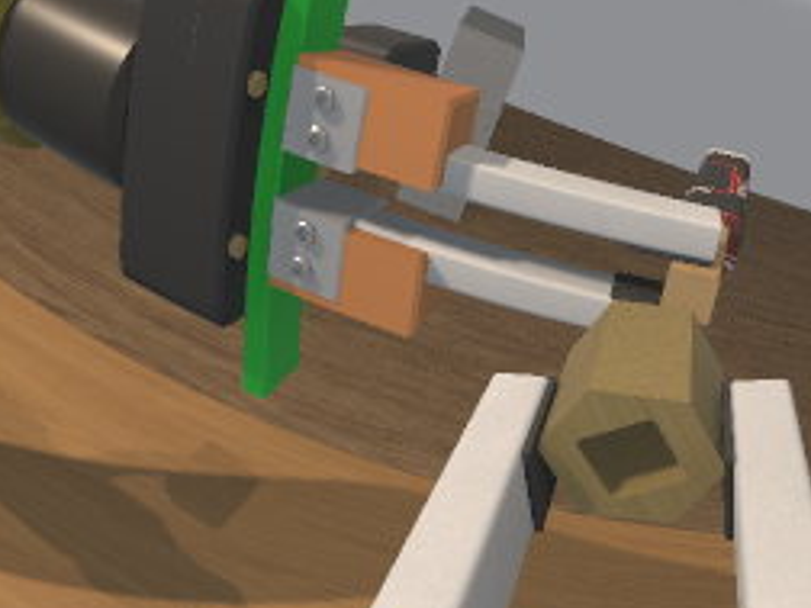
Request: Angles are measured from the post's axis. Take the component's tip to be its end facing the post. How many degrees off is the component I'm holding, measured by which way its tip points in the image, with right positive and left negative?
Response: -6°
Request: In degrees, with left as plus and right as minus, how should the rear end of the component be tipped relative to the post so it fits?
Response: +6°
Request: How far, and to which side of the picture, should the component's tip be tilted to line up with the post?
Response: 6° to the right
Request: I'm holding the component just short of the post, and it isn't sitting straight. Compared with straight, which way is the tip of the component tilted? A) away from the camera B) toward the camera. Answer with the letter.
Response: B
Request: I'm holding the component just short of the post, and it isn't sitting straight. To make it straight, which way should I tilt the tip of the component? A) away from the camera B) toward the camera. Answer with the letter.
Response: A
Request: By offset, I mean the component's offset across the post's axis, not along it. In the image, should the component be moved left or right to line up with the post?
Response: Right
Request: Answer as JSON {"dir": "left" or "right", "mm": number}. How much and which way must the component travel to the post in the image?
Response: {"dir": "right", "mm": 3.2}
